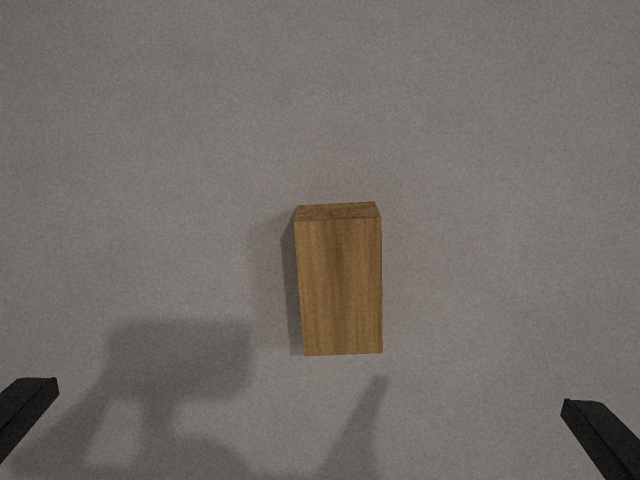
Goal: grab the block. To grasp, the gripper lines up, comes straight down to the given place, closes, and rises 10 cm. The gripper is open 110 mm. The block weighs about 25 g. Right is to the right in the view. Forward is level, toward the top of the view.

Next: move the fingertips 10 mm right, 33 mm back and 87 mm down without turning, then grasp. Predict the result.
It's held firmly, and lifts cleanly.
